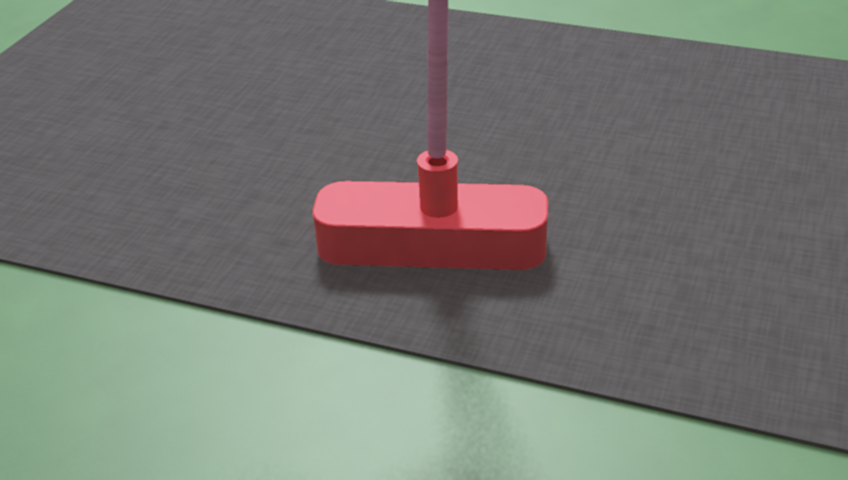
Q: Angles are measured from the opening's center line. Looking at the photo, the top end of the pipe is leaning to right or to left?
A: right
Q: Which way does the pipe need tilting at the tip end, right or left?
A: Right
